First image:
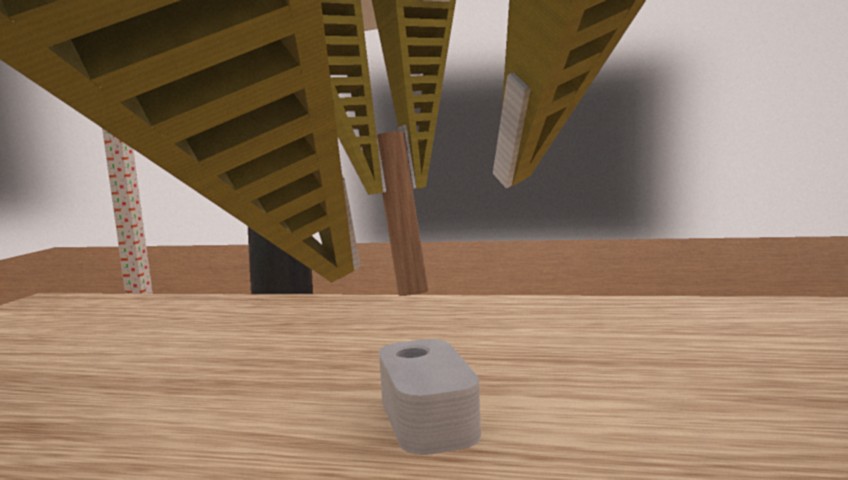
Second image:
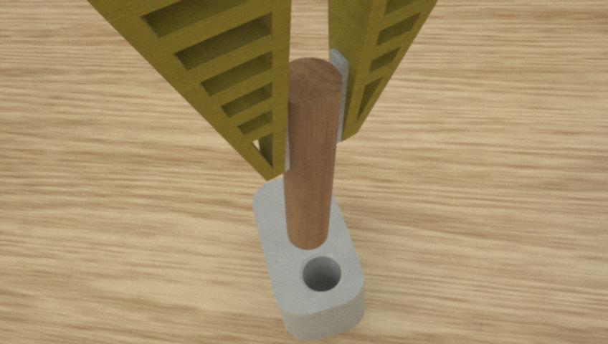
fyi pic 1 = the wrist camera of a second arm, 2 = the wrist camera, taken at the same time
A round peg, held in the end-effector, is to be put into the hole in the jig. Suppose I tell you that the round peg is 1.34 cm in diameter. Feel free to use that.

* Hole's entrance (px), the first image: (411, 351)
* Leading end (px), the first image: (413, 293)
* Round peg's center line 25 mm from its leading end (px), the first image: (404, 236)
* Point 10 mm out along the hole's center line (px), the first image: (410, 329)
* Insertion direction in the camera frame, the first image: [0.05, 0.98, 0.17]
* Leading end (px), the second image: (307, 230)
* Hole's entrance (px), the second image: (321, 272)
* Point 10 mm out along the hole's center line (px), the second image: (319, 258)
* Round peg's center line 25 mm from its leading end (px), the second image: (308, 192)
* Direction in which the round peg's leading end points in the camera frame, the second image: [0.00, 0.53, 0.85]
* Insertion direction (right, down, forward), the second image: [0.11, 0.63, 0.77]
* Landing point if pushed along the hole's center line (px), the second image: (315, 271)
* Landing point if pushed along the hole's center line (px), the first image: (416, 351)
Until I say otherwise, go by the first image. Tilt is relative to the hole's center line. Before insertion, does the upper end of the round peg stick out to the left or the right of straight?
left
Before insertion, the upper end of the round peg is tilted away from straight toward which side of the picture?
Left
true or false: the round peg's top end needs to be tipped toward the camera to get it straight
true
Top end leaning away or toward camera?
away
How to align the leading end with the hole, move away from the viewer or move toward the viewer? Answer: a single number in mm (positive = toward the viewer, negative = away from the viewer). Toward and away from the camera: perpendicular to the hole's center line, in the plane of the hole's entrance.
-0.6
